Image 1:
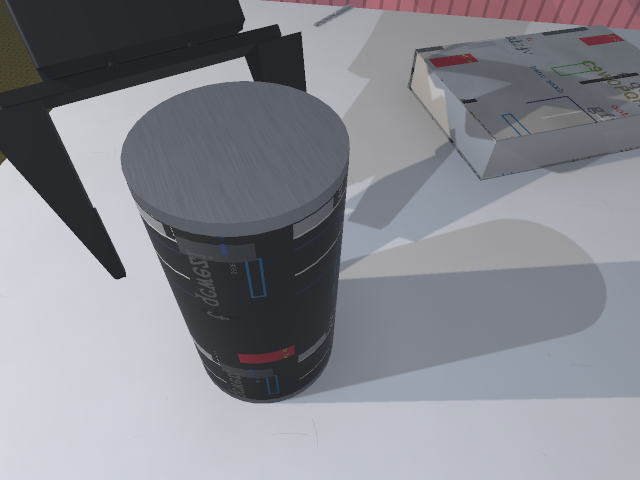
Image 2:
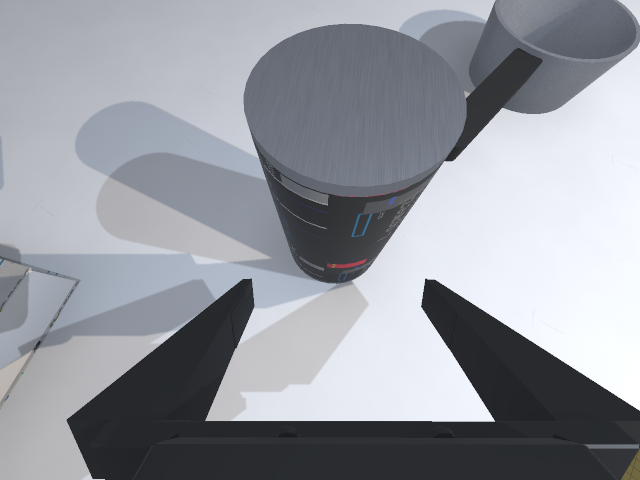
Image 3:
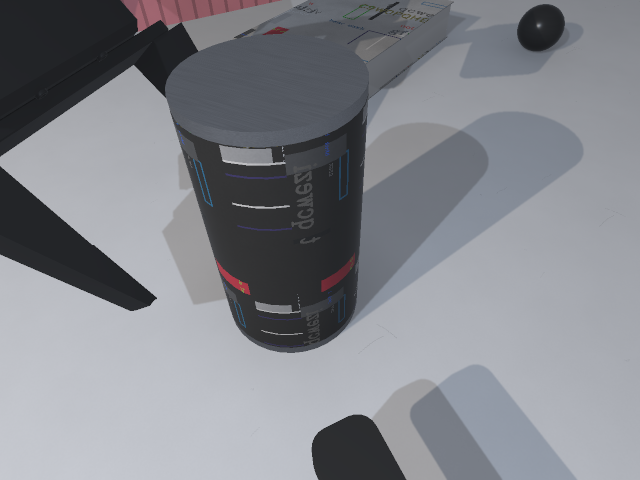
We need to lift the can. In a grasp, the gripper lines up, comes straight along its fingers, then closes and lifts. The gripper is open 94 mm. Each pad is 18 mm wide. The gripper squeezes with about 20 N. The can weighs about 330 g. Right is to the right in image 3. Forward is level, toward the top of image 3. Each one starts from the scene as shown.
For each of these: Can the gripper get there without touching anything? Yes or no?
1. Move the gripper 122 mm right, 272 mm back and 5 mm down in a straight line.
No
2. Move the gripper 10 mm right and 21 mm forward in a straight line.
Yes
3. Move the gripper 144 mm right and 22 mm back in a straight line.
No
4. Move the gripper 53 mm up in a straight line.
Yes
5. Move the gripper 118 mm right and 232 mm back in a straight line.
No
